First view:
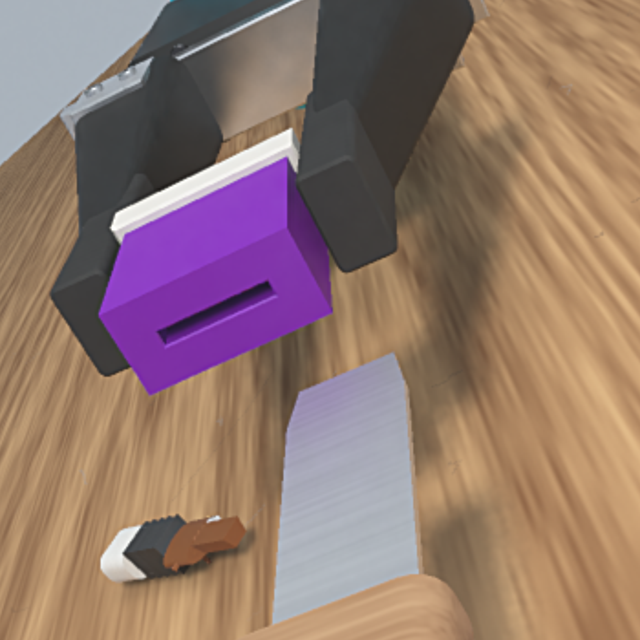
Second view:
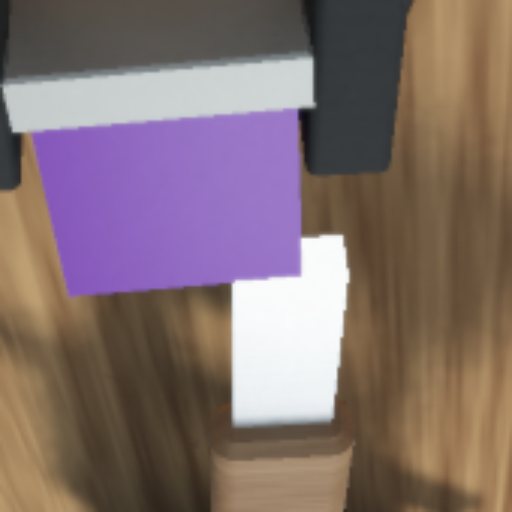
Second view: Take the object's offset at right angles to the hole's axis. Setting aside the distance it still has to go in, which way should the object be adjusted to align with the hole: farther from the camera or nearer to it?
Nearer
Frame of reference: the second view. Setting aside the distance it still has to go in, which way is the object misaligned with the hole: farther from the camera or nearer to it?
Farther
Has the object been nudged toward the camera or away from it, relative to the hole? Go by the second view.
Away from it
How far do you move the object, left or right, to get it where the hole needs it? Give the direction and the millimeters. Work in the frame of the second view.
13 mm left
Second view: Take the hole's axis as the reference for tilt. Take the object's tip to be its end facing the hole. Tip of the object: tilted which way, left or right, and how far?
3.2° to the right
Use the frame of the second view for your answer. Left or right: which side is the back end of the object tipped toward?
Left
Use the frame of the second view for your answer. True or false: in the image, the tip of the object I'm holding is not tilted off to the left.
True
